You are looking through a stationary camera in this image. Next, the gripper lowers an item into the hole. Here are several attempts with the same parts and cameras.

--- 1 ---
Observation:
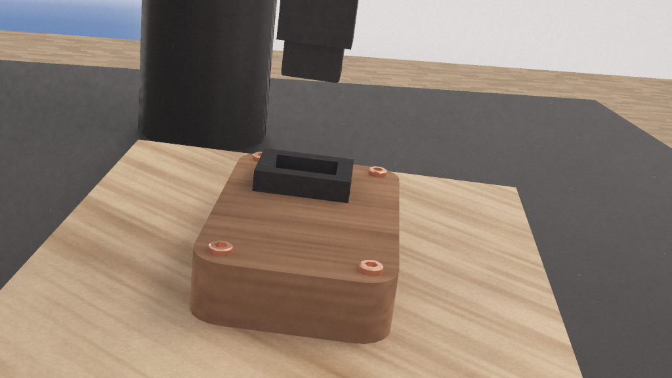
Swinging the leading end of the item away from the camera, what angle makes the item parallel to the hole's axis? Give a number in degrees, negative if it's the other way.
-1

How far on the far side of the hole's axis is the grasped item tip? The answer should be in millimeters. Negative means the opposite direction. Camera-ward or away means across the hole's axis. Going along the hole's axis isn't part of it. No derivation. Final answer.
-2

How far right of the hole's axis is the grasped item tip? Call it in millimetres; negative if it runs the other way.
-1
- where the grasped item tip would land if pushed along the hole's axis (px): [301, 166]

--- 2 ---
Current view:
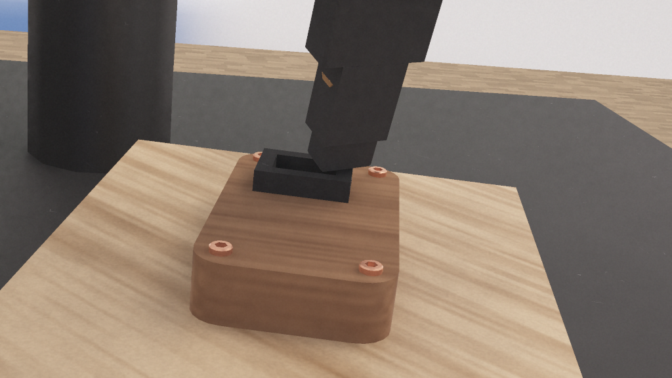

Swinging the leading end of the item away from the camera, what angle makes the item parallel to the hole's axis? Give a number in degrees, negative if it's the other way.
-16

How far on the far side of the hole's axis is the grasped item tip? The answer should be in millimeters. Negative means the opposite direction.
0

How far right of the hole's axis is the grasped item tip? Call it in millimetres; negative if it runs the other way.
+7
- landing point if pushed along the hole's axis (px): [337, 167]
